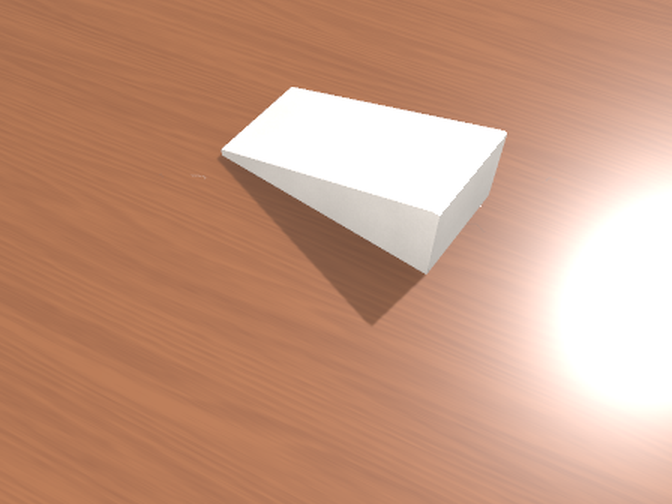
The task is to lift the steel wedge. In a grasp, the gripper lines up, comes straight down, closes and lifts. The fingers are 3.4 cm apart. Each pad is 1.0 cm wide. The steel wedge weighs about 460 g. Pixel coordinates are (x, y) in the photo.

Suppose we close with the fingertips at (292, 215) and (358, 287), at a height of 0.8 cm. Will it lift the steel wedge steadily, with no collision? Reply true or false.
false
